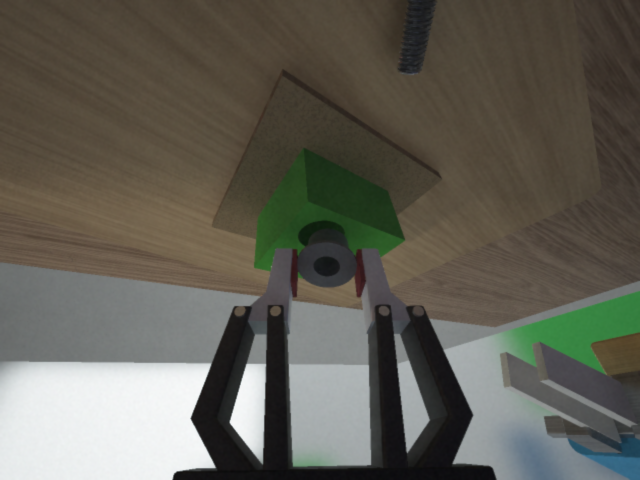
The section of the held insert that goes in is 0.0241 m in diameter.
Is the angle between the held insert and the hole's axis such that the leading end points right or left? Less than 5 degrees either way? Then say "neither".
Right

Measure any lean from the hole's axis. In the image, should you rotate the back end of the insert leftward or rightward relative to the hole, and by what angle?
Rightward, 7°

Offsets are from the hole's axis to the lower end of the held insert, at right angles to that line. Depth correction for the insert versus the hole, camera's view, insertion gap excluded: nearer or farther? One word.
nearer

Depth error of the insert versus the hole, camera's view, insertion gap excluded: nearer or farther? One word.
farther

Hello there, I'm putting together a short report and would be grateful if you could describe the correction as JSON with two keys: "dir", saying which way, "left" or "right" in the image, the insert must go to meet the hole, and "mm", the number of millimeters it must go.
{"dir": "left", "mm": 3}

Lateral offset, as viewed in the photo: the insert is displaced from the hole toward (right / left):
Right

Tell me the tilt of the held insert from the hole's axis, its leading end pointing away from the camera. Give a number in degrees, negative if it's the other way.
18

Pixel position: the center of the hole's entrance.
(321, 236)

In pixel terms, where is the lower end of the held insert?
(328, 245)

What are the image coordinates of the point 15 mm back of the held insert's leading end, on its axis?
(327, 261)

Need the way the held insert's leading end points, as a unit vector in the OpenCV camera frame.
[0.07, -0.59, 0.81]

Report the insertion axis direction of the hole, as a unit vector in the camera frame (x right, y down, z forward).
[-0.09, -0.80, 0.59]

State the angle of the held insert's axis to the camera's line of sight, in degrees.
37 degrees

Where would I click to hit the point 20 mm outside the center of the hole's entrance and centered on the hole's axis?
(324, 264)

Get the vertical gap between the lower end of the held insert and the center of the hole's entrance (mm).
4 mm

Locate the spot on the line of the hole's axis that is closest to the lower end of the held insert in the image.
(322, 241)

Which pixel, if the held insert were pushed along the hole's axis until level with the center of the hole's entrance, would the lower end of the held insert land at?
(327, 239)
